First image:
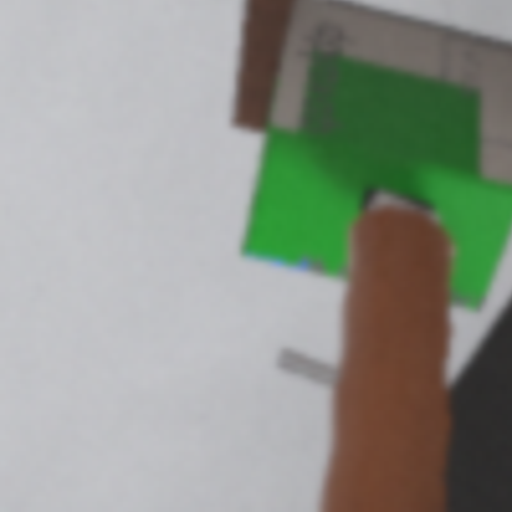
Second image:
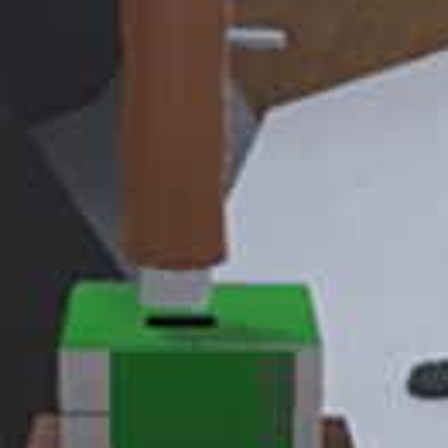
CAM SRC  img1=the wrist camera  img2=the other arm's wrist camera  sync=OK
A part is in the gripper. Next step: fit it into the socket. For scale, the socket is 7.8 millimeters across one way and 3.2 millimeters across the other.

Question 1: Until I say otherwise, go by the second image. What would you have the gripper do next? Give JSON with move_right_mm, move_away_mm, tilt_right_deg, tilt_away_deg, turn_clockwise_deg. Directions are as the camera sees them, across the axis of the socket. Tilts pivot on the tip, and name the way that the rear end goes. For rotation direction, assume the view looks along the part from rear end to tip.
{"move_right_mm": 0.5, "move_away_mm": 1.6, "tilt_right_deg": 0, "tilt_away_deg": 0, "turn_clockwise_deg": -10}

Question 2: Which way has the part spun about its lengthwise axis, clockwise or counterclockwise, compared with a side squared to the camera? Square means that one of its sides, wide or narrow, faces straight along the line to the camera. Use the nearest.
clockwise

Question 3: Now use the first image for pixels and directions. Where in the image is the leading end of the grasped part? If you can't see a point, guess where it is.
(404, 213)

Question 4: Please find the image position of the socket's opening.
(397, 207)

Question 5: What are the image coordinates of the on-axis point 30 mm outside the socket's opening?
(383, 385)

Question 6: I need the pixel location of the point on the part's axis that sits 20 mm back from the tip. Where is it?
(395, 329)

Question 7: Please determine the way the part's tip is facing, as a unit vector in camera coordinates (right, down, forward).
[0.07, -0.71, 0.70]

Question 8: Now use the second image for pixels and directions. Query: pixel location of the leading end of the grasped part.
(176, 302)

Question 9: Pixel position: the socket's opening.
(181, 321)

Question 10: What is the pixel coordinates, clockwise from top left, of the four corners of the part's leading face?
(146, 294), (211, 299), (207, 310), (141, 305)

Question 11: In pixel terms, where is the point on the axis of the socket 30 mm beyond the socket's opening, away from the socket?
(180, 65)

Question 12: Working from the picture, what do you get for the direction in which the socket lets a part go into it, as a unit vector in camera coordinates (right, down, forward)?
[0.00, 0.97, 0.25]

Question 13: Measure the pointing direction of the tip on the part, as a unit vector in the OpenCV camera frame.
[0.00, 0.97, 0.25]

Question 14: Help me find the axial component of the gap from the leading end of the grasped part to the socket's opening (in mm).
3.1

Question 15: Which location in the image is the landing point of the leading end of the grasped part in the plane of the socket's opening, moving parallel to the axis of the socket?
(176, 327)

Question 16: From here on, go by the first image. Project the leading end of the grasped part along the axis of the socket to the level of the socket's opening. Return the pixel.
(405, 197)
